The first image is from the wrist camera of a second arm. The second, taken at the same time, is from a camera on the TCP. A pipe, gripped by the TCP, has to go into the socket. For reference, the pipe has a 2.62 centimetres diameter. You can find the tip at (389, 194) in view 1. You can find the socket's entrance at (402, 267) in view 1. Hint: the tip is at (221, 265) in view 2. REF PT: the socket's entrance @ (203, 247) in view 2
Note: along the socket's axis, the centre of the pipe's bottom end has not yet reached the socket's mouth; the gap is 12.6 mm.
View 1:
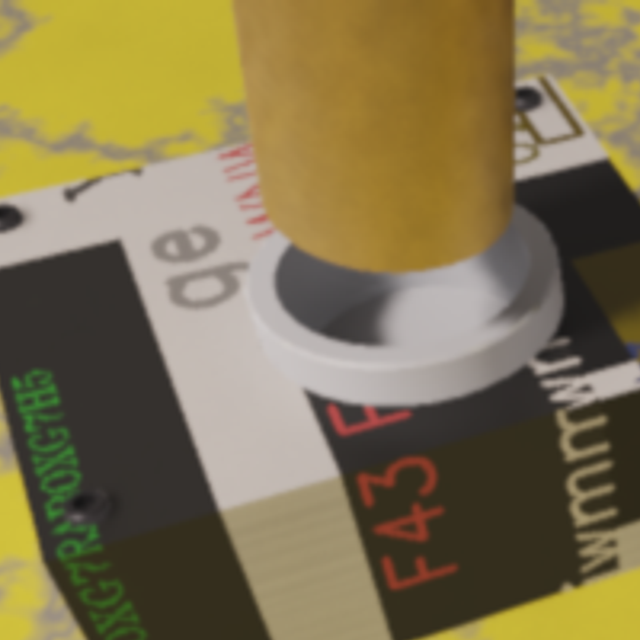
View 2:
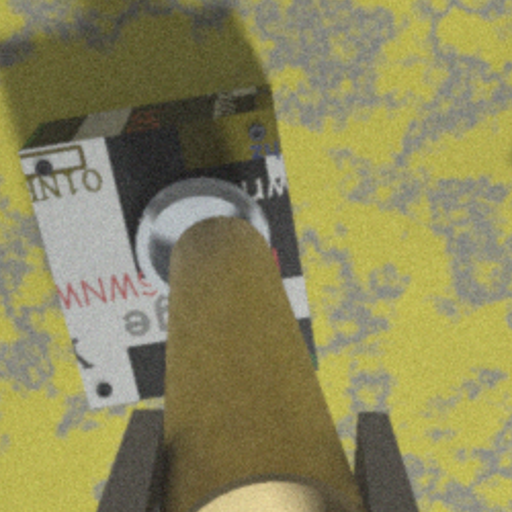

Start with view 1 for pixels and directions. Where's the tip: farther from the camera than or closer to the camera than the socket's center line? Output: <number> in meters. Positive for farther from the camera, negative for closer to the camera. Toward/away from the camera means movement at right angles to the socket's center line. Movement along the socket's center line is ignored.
-0.0052
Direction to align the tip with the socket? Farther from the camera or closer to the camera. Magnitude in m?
Farther, 0.0052 m
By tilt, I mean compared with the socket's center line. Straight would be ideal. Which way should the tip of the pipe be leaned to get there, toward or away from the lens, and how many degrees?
Toward the lens, 3.9°
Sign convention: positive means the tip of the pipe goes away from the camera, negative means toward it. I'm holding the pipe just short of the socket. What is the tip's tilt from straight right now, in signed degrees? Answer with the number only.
3.9
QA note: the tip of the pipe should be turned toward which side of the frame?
Right
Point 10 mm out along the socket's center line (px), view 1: (384, 189)
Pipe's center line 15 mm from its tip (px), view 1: (380, 63)
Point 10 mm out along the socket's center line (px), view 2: (201, 263)
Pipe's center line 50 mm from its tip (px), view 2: (232, 336)
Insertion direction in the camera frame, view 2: [-0.05, -0.35, 0.93]
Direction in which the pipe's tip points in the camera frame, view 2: [-0.11, -0.22, 0.97]
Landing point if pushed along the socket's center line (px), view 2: (222, 246)
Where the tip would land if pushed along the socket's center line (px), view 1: (412, 293)
